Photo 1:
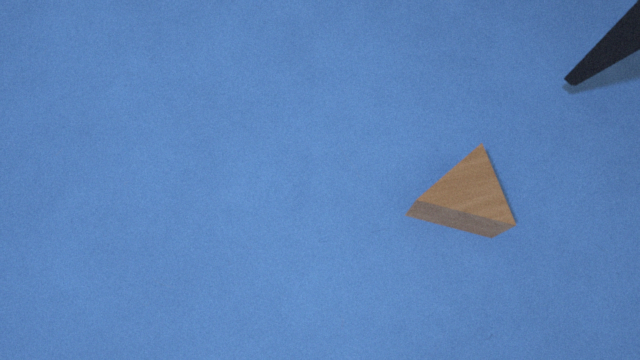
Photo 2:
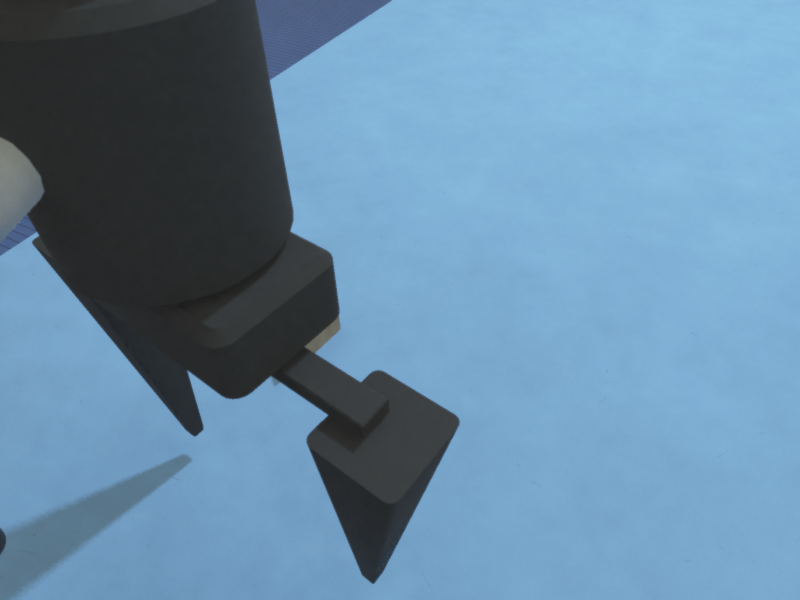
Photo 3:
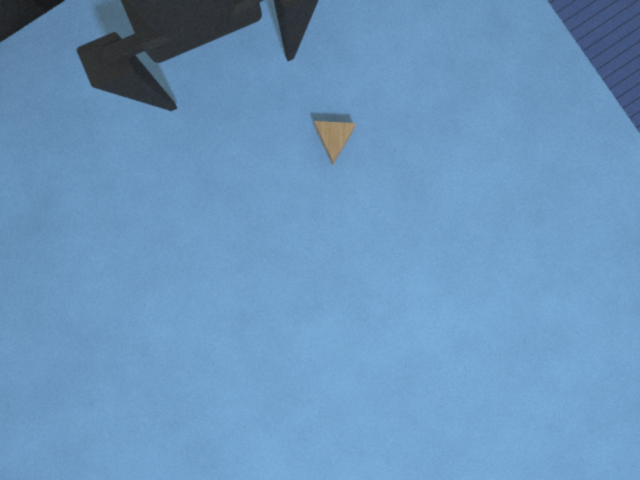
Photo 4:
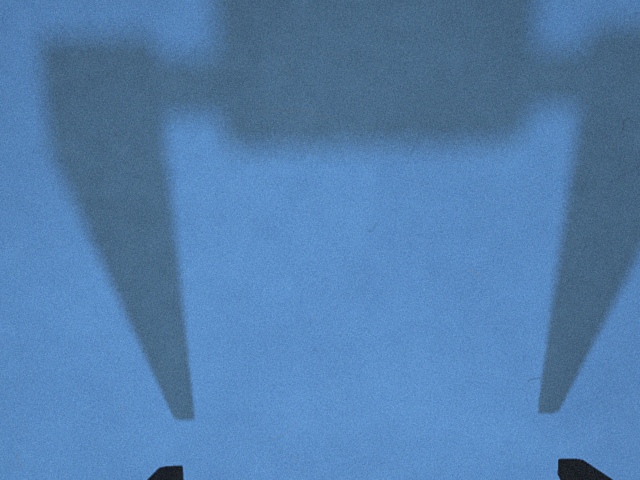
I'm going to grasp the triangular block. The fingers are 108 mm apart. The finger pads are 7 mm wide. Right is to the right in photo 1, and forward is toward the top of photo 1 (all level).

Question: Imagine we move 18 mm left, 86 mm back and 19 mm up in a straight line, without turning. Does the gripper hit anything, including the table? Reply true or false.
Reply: false
